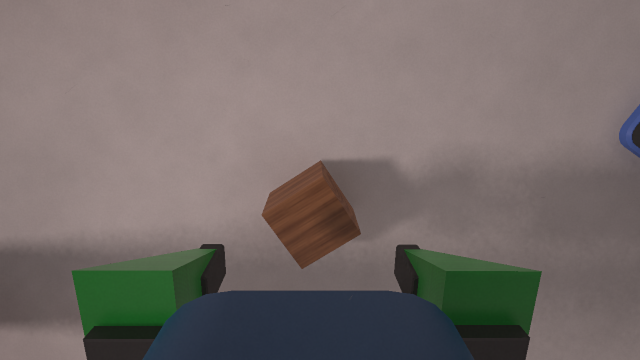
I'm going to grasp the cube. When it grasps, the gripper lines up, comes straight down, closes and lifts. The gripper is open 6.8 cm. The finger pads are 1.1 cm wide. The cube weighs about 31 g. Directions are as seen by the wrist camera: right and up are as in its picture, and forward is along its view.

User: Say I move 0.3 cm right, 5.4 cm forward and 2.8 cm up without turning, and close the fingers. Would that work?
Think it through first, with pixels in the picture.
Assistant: Open fingertips: [257, 186] and [379, 187]
Their height above the table: 1.8 cm
Way in: clear.
The fingers overlap it by 1.9 cm from their tips.
Width at the pads: 4.2 cm
Once gripped, the pads press on it about 20° from head-on.
Weight: about 31 g
Center of mass: [311, 211], 1.5 cm horizontally from the middle of where it's gripped
The pads can hold that.
Answer: Yes

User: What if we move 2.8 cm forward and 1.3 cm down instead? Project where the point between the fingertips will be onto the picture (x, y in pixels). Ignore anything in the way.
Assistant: [312, 273]

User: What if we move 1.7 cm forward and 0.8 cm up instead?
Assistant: [311, 232]

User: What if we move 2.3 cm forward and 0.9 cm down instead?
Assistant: [311, 268]
